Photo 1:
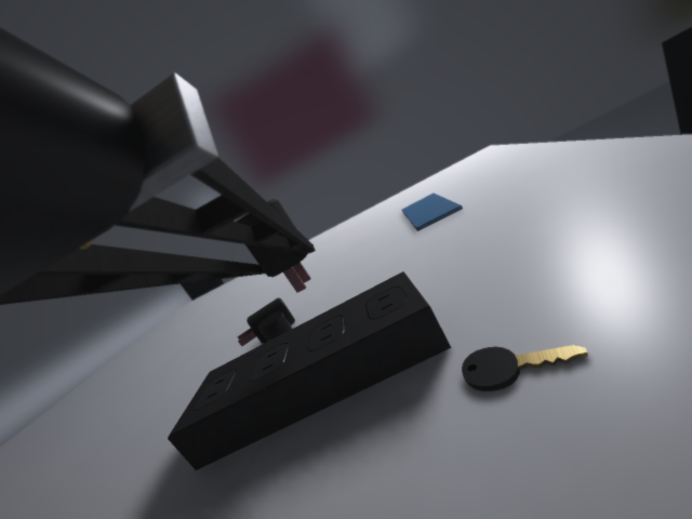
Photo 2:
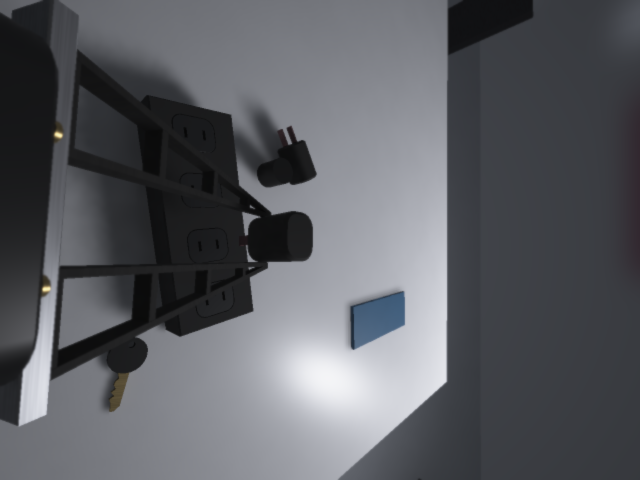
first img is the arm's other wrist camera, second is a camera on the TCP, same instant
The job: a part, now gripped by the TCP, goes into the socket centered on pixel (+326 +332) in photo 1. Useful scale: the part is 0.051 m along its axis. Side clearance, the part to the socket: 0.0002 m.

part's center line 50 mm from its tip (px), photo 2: [299, 236]
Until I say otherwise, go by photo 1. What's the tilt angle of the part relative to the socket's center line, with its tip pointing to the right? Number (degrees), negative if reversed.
2
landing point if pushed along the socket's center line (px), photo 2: [227, 242]
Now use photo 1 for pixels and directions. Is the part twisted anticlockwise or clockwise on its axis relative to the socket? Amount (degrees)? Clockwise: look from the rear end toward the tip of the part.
clockwise, 10 deg
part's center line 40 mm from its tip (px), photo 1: [265, 228]
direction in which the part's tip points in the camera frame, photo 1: [0.51, 0.82, 0.25]
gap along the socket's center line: 0.0263 m
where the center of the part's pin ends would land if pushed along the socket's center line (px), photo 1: [326, 320]
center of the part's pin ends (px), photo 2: [248, 241]
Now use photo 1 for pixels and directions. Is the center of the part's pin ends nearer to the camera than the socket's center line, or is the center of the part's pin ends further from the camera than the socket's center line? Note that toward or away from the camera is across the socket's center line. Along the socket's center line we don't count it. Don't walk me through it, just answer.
further
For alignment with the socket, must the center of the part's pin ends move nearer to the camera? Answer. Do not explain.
yes
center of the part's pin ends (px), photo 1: [304, 285]
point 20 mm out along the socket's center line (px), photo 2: [223, 244]
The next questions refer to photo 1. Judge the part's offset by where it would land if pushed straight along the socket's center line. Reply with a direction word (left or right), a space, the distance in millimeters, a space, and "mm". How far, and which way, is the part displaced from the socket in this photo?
right 3.6 mm
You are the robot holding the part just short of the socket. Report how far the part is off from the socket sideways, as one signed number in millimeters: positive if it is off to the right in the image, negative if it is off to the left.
+3.6 mm
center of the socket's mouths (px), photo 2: [208, 245]
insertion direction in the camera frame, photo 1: [0.48, 0.84, 0.26]
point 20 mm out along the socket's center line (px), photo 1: [308, 303]
